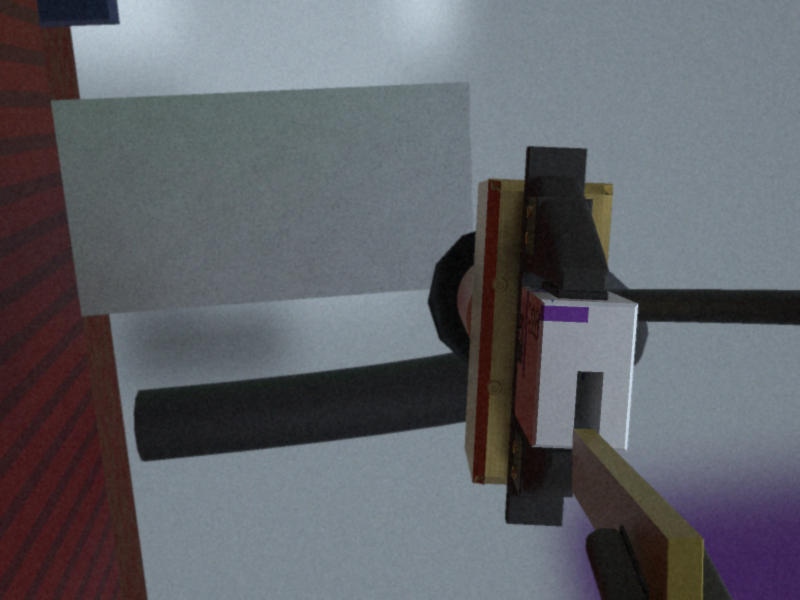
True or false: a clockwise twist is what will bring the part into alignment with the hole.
True
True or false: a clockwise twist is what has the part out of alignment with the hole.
False
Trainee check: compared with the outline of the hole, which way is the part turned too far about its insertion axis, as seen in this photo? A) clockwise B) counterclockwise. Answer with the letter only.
B
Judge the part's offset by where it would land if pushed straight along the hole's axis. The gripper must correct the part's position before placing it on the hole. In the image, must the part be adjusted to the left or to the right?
To the right
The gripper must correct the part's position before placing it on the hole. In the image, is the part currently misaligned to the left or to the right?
To the left
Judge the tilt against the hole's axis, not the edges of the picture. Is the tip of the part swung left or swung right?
It's swung right.
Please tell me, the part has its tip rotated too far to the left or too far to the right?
Too far to the right.
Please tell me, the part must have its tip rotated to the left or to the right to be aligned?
To the left.
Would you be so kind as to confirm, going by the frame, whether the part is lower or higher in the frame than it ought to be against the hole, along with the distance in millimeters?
Lower, 11.1 mm
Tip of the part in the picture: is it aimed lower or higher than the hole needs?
lower
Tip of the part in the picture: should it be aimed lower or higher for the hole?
higher
